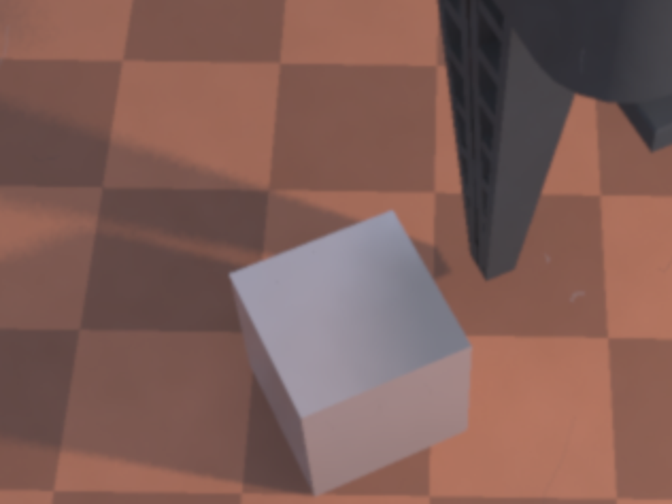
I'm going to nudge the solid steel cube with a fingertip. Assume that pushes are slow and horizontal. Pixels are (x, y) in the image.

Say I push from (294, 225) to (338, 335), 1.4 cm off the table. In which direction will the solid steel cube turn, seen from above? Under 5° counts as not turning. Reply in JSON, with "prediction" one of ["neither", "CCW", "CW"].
{"prediction": "neither"}

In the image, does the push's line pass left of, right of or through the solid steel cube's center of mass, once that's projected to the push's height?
Through it

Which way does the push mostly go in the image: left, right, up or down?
down
